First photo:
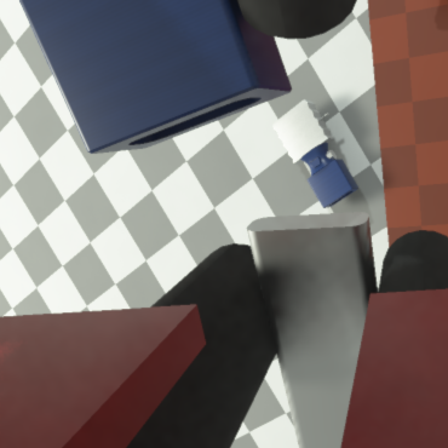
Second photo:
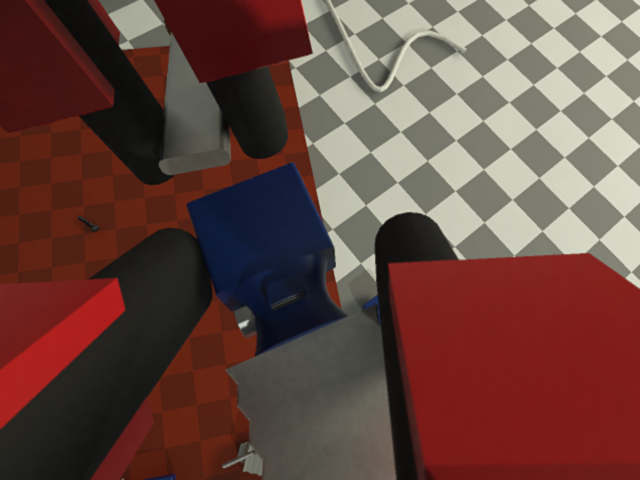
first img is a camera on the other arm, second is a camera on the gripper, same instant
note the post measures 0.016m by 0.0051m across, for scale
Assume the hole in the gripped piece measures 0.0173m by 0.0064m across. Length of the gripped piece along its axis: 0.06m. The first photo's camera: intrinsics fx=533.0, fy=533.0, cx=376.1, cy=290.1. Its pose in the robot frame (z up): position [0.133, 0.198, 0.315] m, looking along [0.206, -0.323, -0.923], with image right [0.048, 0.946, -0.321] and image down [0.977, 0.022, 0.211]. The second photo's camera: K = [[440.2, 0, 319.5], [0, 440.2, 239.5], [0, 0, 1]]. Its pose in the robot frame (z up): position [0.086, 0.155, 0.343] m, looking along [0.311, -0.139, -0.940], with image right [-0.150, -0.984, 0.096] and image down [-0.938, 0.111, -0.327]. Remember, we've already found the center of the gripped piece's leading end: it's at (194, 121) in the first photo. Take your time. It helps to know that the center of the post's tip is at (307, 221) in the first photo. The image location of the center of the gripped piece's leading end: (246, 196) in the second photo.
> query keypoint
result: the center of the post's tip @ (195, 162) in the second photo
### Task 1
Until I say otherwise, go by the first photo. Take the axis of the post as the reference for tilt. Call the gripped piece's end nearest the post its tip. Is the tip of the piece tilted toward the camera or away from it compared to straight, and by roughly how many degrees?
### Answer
Toward the camera, 15.4°
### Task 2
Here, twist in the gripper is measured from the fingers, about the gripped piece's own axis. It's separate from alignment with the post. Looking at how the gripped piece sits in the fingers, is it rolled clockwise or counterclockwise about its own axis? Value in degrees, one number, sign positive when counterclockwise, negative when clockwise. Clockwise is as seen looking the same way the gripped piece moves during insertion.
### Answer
-3.6
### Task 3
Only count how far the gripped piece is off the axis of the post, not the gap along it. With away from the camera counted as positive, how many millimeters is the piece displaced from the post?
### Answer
4 mm
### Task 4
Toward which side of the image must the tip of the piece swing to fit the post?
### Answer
Left
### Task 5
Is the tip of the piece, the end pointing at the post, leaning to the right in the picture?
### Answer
Yes
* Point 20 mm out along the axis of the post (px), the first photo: (277, 54)
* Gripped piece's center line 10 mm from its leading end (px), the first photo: (160, 35)
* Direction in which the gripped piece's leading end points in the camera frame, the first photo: [0.31, 0.92, 0.25]
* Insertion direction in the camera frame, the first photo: [0.11, 0.88, 0.47]
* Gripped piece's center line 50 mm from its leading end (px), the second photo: (345, 440)
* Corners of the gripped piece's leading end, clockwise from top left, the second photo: (184, 202), (293, 160), (299, 190), (202, 229)
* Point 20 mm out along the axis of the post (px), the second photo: (193, 232)
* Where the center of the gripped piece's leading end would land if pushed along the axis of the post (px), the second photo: (243, 150)
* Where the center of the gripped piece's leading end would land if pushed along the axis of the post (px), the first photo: (222, 228)
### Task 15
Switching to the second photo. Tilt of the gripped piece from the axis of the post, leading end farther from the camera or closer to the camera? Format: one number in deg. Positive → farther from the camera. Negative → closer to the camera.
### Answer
-6.6
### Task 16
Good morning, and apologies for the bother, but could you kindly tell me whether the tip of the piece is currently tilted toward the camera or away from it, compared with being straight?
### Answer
Toward
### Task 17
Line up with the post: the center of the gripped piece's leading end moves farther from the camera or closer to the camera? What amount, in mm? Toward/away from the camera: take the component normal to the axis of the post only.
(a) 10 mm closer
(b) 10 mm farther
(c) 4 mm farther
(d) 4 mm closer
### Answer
c
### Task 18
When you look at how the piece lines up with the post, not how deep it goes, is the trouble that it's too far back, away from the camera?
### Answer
No
